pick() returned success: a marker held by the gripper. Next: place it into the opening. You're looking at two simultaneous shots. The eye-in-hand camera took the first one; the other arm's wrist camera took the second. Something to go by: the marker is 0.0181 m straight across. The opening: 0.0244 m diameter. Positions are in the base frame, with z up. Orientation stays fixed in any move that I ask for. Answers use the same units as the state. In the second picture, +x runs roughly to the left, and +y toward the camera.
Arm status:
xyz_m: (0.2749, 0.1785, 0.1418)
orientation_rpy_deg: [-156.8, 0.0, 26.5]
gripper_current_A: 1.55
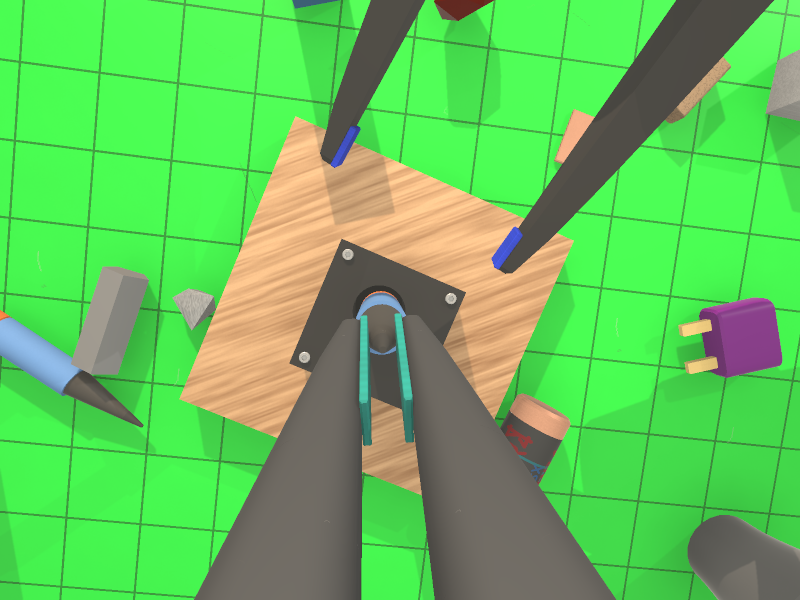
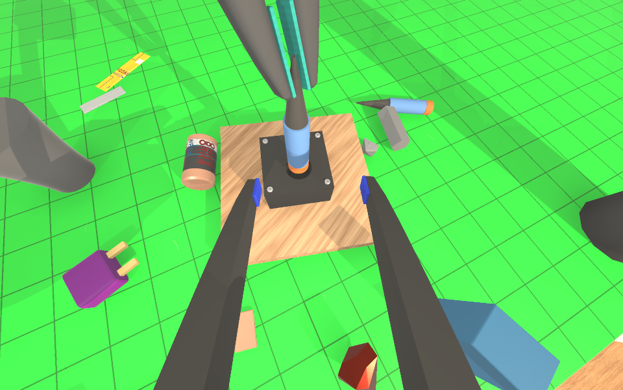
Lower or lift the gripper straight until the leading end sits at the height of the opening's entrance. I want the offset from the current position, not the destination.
(0.0000, 0.0000, -0.0057)

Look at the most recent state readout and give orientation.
[-156.8, 0.0, 26.5]
